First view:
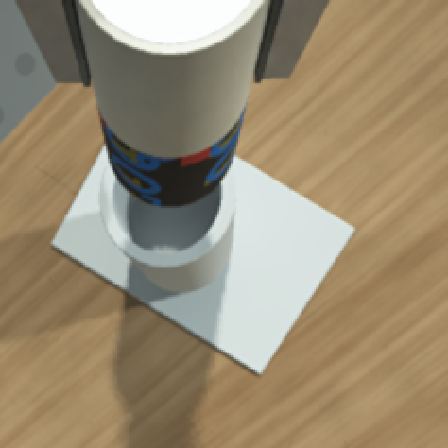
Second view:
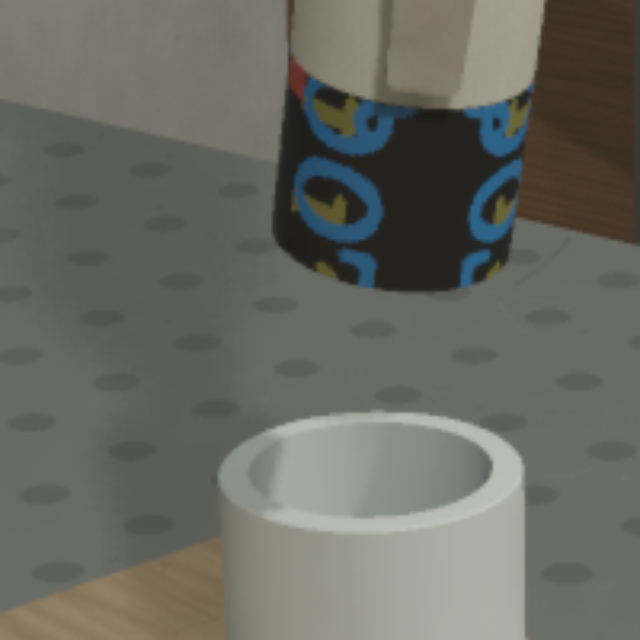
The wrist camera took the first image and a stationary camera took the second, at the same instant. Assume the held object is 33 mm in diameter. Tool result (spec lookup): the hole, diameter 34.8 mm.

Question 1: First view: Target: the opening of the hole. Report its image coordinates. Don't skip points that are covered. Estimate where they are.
(166, 196)
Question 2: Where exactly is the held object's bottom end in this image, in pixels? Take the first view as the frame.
(170, 142)
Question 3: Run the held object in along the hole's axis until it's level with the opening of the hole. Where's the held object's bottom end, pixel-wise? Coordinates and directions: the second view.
(396, 480)
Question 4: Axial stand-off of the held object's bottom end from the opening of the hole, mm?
35.8 mm
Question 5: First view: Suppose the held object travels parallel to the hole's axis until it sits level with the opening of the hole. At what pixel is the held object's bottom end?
(180, 183)
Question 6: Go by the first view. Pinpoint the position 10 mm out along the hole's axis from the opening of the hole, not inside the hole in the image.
(163, 187)
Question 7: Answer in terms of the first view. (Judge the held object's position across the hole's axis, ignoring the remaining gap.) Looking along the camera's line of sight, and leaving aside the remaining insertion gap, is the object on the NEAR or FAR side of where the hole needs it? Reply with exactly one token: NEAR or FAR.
FAR
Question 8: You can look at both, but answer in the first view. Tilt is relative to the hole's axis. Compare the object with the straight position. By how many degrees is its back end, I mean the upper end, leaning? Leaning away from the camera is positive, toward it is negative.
+5.8°
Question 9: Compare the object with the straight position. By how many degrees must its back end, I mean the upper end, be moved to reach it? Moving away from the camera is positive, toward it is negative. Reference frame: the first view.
-5.8°
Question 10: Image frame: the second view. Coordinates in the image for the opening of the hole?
(370, 468)
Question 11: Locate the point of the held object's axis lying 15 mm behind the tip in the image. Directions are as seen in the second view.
(402, 140)
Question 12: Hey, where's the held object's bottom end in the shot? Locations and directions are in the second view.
(390, 240)
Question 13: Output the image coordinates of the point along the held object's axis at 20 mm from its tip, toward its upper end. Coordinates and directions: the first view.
(171, 97)
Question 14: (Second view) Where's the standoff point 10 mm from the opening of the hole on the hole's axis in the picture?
(368, 403)
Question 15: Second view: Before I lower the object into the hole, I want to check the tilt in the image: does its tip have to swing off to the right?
Yes
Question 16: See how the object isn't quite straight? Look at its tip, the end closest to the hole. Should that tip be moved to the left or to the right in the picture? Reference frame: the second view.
Right
